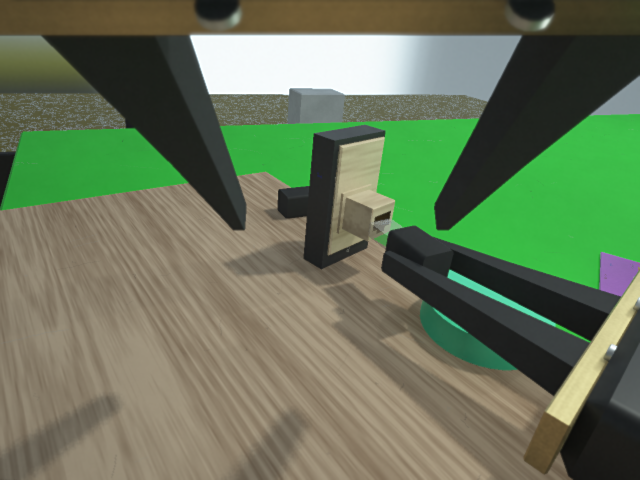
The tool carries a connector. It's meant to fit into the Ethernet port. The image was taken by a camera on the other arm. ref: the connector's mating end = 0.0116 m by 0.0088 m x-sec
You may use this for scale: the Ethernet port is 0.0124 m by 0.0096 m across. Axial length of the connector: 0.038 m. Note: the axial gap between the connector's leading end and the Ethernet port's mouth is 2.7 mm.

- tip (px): (379, 227)
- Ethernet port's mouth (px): (381, 220)
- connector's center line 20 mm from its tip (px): (406, 247)
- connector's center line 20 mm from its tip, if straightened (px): (416, 244)
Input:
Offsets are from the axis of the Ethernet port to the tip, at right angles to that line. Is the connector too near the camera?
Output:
Yes
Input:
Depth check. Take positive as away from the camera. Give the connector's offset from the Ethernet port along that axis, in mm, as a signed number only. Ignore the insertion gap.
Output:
-4.6
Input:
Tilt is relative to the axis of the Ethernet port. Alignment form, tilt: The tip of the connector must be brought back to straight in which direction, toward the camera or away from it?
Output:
The tip must be brought back 15° toward the camera.
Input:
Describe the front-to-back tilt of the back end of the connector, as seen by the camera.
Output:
Leaning toward the camera
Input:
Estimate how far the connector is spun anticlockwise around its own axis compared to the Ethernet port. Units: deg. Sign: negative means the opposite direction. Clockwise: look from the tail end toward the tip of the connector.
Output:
1
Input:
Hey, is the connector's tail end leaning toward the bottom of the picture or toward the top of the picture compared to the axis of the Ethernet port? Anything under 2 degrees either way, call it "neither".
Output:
down
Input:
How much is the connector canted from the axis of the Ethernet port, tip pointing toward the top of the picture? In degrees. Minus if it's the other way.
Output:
8
